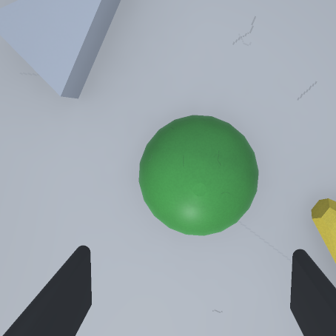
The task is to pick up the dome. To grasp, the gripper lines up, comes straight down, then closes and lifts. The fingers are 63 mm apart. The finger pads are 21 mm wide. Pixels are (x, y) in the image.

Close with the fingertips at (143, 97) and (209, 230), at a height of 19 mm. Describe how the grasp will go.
A finger hits the dome on the way in.
